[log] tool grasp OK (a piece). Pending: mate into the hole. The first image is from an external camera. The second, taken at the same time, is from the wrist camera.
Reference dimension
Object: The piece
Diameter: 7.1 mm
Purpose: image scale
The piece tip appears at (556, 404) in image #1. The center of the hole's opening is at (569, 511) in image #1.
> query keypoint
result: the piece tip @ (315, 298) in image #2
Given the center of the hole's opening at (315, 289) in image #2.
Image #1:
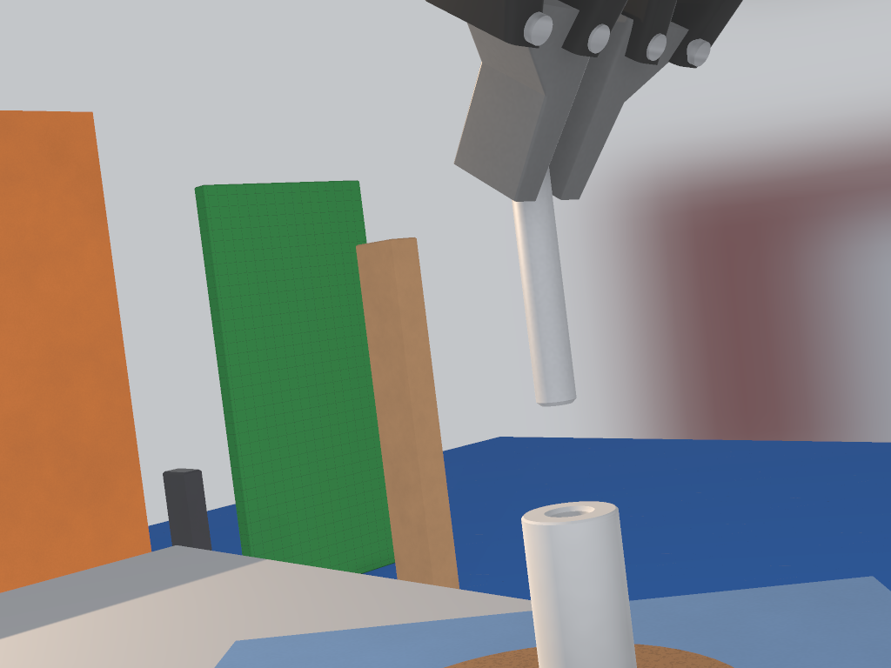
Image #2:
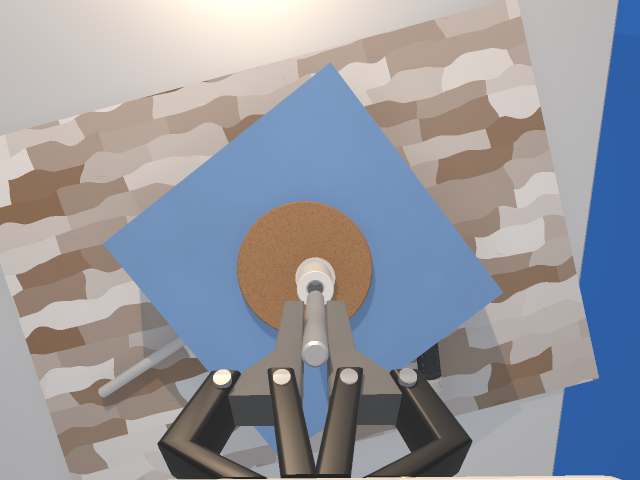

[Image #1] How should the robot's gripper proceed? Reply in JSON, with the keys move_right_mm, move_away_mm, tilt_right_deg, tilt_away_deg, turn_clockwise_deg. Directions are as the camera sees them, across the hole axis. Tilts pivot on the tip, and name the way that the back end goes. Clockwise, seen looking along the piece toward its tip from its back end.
{"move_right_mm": 0.0, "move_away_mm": 0.0, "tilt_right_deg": 0, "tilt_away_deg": 0, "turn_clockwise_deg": 0}
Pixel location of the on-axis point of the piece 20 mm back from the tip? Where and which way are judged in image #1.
(543, 290)
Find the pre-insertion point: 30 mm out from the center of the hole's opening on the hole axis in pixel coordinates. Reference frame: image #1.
(549, 341)
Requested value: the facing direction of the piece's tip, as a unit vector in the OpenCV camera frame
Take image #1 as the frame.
[0.12, 0.99, 0.04]
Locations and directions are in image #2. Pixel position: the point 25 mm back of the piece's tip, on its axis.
(315, 314)
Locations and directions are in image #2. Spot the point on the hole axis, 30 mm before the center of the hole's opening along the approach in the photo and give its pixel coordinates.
(315, 304)
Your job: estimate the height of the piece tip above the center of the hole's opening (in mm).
19
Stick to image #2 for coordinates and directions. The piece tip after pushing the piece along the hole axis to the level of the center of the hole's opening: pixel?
(315, 289)
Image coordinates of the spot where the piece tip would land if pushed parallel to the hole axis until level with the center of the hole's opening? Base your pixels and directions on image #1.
(569, 511)
